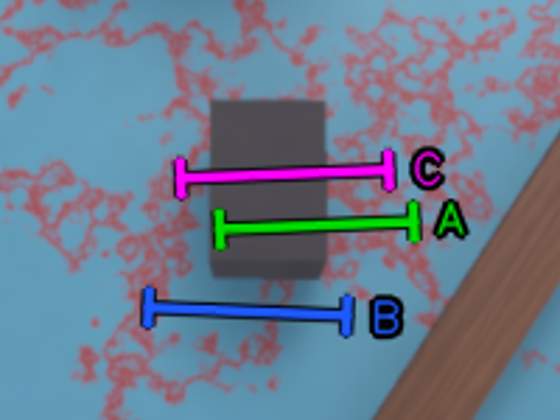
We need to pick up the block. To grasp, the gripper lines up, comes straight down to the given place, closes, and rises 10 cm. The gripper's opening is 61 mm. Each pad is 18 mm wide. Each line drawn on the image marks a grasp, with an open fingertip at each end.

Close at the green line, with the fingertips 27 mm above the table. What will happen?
A finger hits the block on the way in.
